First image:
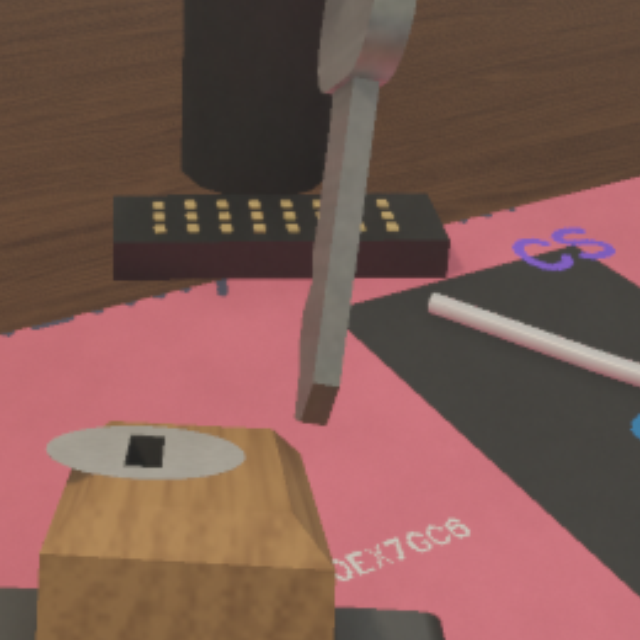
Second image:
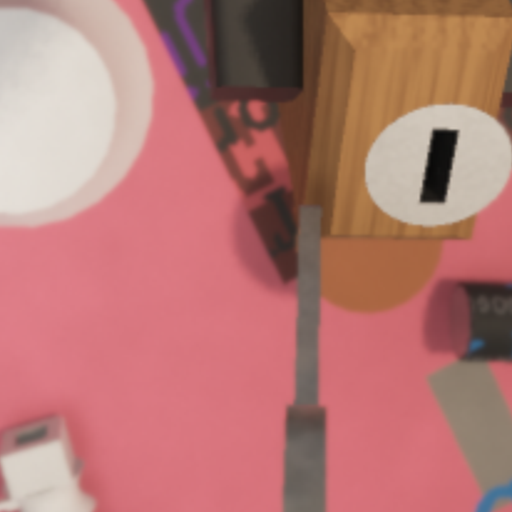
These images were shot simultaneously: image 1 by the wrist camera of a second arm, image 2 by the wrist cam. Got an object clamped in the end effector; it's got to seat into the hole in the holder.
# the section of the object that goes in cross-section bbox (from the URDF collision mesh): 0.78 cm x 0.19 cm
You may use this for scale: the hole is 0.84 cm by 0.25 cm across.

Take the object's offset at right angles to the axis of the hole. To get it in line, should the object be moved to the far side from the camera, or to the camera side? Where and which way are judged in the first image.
To the camera side, 4.9 mm.

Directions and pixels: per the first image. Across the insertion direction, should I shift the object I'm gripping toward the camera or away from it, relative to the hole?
I should shift it toward the camera.

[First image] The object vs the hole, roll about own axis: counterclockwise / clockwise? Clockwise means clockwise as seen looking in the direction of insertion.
Counterclockwise

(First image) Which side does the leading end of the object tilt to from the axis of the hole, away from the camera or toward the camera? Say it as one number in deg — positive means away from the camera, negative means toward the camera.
-8

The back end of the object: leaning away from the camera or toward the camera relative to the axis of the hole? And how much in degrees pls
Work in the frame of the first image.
Away, 8 degrees

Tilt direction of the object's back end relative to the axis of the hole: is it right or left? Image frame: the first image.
Right

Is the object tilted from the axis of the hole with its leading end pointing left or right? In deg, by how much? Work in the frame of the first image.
Left, 7 degrees
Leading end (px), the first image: (310, 422)
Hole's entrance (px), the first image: (145, 451)
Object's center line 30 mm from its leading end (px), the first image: (363, 22)
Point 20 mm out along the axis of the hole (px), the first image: (155, 161)
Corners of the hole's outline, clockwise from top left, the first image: (130, 435), (165, 436), (161, 468), (123, 466)
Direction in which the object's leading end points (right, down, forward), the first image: [-0.16, 0.97, -0.17]
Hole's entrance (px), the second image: (438, 166)
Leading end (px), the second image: (310, 213)
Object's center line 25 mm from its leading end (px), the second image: (305, 452)
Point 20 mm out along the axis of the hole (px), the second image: (491, 318)
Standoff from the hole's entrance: 1.5 mm
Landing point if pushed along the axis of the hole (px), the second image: (308, 203)
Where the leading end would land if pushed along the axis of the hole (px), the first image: (309, 443)

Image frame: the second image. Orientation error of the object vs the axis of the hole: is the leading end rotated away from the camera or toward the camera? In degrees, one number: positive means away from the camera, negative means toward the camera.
-6

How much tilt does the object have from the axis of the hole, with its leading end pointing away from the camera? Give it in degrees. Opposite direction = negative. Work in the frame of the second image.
-6
